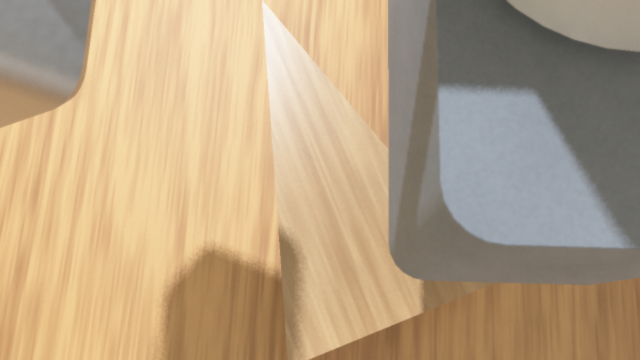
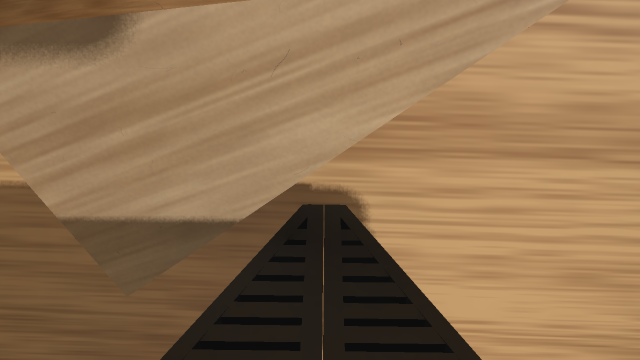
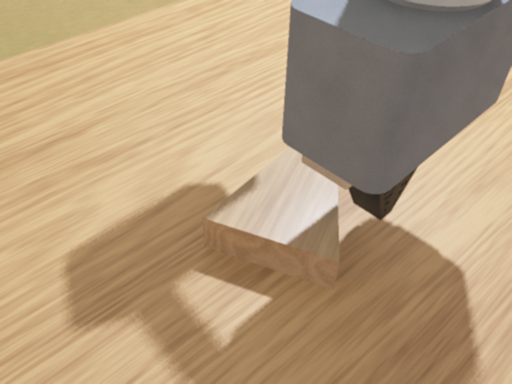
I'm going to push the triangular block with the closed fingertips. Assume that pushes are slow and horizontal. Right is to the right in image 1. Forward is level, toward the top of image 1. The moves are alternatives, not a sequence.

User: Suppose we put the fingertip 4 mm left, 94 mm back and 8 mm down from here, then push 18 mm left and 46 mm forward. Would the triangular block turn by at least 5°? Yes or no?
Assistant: No

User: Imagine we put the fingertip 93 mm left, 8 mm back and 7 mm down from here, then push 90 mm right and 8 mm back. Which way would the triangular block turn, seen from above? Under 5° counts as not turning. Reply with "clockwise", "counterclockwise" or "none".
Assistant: clockwise

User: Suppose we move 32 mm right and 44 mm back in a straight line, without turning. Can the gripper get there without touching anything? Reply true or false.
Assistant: true

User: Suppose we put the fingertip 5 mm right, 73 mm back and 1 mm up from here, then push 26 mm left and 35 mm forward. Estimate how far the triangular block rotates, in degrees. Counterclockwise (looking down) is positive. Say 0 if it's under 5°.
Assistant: 0

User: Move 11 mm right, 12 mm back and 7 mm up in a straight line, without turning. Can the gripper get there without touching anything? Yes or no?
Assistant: Yes

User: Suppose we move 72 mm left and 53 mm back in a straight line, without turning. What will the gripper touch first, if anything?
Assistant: The triangular block

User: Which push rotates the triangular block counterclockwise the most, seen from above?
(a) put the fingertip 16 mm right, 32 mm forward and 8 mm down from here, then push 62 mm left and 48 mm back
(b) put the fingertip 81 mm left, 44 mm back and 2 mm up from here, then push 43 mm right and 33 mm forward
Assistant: (a)
